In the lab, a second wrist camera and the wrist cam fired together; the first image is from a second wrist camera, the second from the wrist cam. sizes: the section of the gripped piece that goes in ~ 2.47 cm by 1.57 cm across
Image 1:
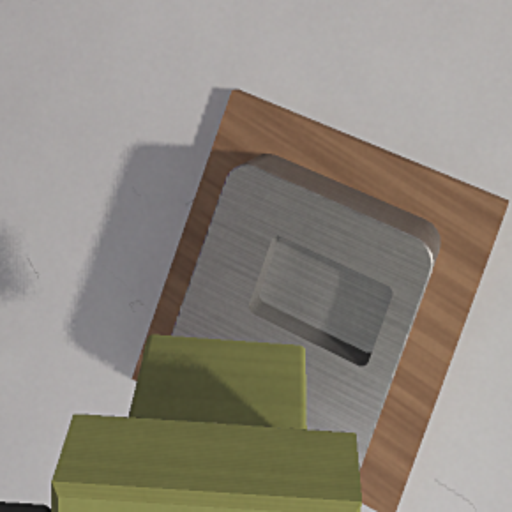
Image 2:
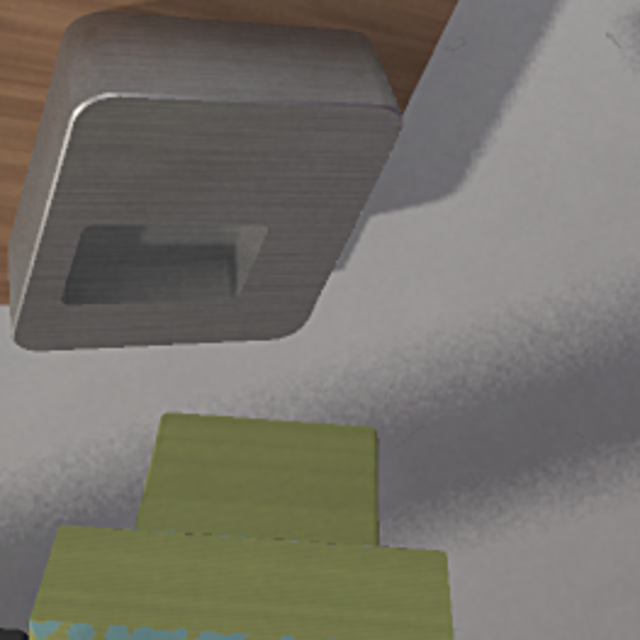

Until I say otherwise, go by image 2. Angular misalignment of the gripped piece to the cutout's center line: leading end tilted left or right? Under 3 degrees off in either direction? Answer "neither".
Right
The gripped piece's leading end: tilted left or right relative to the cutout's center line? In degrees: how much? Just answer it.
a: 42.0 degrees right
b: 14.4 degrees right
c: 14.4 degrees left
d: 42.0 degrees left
b
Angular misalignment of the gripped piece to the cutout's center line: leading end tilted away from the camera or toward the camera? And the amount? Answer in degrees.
Away, 21.2 degrees
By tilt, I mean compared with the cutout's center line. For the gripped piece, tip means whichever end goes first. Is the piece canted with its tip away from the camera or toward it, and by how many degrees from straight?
Tip away from the camera, 21.2°
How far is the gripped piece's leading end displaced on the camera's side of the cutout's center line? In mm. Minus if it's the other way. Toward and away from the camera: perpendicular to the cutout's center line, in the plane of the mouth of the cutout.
2
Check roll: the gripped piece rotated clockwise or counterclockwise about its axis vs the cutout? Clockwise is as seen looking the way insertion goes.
Counterclockwise
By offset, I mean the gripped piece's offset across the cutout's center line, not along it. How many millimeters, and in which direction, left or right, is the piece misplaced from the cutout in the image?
7 mm, right
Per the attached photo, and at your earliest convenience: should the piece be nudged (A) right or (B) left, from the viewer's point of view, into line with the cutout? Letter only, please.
B
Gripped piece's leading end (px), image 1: (223, 380)
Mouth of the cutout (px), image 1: (319, 300)
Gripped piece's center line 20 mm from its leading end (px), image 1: (210, 495)
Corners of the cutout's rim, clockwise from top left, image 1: (274, 233), (394, 288), (365, 369), (246, 310)
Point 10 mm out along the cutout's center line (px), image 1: (305, 318)
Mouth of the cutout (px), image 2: (165, 264)
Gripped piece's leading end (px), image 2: (265, 474)
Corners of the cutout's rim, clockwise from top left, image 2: (83, 225), (270, 224), (237, 299), (58, 305)
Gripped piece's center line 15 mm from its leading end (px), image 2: (252, 589)
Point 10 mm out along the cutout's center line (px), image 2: (175, 328)
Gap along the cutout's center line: 33 mm
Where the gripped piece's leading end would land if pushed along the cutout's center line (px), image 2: (216, 241)
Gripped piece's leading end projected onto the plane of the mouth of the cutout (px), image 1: (283, 309)
